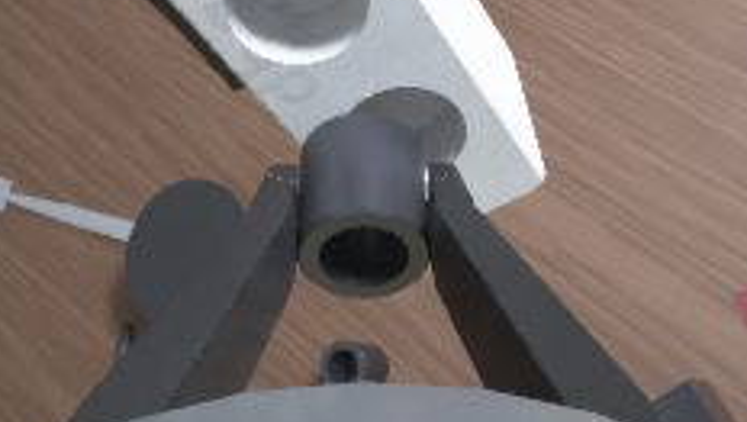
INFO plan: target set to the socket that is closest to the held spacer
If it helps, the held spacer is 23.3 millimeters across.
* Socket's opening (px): (403, 137)
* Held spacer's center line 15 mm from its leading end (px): (363, 216)
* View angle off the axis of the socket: 41 deg
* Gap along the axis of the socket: 0.7 mm
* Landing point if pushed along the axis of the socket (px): (361, 157)
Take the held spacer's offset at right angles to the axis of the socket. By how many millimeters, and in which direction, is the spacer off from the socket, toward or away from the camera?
3.6 mm away from the camera
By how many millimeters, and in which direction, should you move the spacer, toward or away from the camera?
3.6 mm toward the camera
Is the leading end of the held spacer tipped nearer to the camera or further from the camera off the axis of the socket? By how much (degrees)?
0 deg
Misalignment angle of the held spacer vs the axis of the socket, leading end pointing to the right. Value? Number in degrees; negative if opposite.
3
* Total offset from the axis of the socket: 8.9 mm
